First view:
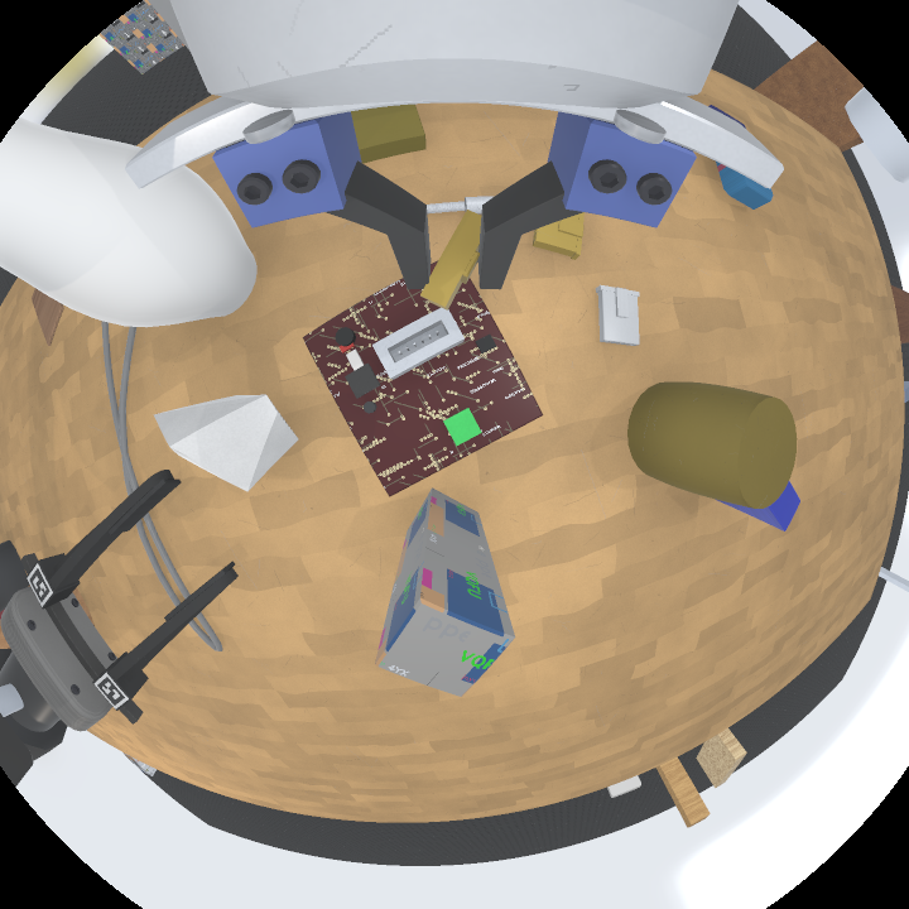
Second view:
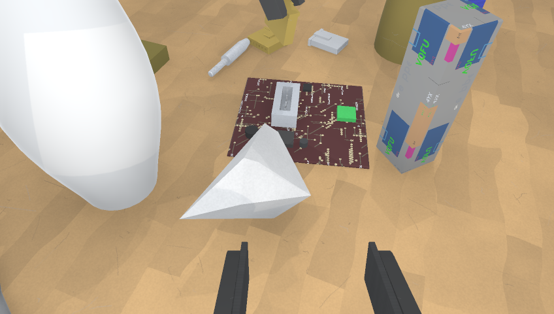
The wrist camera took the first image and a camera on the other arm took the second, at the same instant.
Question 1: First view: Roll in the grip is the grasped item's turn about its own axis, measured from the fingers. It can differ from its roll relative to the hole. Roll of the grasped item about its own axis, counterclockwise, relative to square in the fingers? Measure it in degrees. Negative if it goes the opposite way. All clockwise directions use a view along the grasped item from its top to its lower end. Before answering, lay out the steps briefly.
Across its lower end, its midline runs from [446, 268] to [465, 277]
Square in the fingers, that would run from [445, 272] to [466, 272]
So it's rolled about 27° clockwise
So: -27

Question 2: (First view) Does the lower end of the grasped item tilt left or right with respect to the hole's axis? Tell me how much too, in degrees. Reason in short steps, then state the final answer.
Lower end at [456, 272]
10 mm back along its center line: [456, 264]
If it were straight, that would be at [457, 258]
The difference has a component of 1.4 px left
At about 4.21 px/mm, that's 1.4 / 4.21 = 0.3 mm
Its top leans asin(0.3 / 10) = 2° that way, so its lower end points right
So: right, 2°

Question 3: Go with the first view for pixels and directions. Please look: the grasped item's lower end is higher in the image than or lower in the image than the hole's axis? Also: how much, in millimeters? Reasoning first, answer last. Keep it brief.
Lower end at [456, 272], hole at [417, 341]
Gap along the axis ≈ 29.0 mm
Pushed straight in, it lands at [453, 300]
Its miss has a component of 40.0 px up in the image
Scale that way ≈ 2.76 px/mm
Offset = 40.0 / 2.76 = 14.5 mm
So: higher, 14.5 mm

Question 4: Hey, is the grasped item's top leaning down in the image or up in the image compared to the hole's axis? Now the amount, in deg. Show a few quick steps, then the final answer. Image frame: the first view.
Lower end at [456, 272]
10 mm back along its center line: [456, 264]
If it were straight, that would be at [457, 258]
The difference has a component of 6.0 px down in the image
At about 3.69 px/mm, that's 6.0 / 3.69 = 1.6 mm
Its top leans asin(1.6 / 10) = 9° that way, so its lower end points up in the image
So: down, 9°

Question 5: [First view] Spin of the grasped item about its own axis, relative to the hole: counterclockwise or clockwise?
counterclockwise

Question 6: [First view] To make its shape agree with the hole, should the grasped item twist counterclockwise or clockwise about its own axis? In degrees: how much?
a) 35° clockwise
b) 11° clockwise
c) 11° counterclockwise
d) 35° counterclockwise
a
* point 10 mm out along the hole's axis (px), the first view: [415, 336]
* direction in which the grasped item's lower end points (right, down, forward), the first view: [0.00, -0.33, 0.94]
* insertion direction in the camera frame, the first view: [-0.03, -0.17, 0.98]
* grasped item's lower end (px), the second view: [278, 33]
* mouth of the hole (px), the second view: [286, 98]
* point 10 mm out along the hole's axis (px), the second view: [287, 83]
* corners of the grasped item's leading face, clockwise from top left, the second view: [264, 22], [273, 20], [292, 44], [283, 46]
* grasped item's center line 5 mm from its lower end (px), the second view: [279, 25]
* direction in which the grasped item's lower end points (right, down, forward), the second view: [-0.14, 0.58, 0.80]
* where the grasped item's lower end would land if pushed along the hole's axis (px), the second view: [277, 78]

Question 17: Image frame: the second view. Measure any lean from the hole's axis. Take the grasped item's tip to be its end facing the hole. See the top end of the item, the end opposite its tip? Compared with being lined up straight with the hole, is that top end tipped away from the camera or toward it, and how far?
Toward the camera, 7 degrees.

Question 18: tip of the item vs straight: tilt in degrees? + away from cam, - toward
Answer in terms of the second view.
+7°
